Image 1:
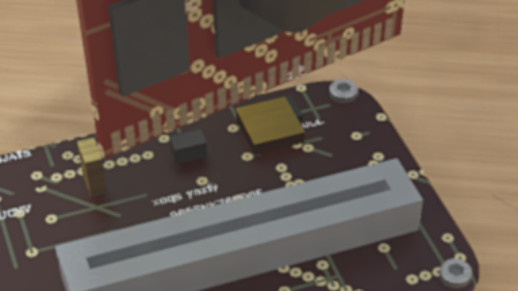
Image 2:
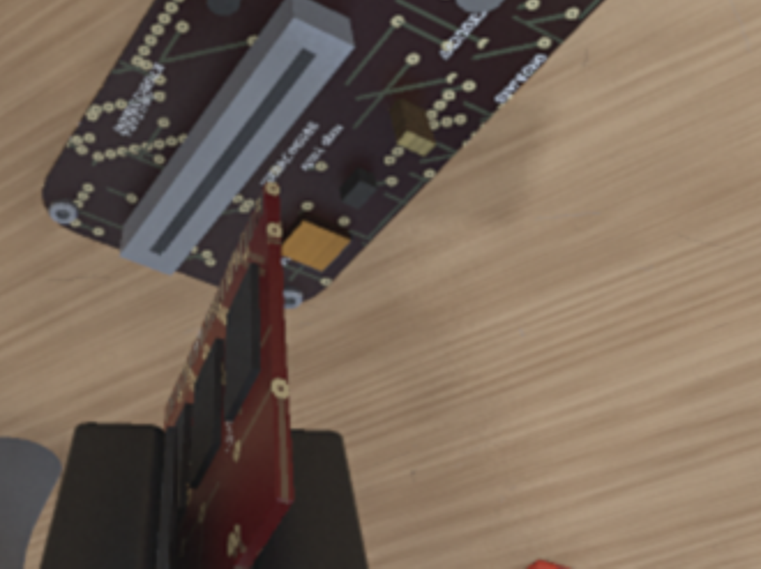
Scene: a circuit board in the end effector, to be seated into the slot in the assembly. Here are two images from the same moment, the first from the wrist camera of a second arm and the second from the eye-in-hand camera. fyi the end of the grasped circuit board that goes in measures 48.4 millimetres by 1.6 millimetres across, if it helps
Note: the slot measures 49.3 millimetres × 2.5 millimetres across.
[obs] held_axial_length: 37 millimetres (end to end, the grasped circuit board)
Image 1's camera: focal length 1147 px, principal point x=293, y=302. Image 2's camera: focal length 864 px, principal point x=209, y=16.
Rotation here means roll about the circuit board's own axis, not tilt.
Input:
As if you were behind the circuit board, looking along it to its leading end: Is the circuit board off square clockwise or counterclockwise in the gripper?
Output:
clockwise
